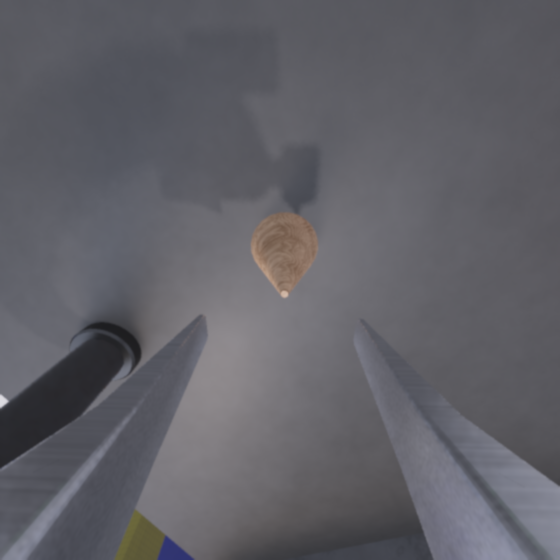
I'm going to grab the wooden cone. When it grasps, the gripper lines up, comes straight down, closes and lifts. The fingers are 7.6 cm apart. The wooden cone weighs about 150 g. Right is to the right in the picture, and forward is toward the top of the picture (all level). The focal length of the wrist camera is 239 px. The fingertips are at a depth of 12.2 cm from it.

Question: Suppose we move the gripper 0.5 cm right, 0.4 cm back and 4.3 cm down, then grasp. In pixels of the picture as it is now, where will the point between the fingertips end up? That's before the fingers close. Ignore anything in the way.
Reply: (288, 297)

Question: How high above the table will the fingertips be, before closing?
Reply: 13.6 cm

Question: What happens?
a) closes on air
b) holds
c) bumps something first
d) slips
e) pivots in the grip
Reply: a
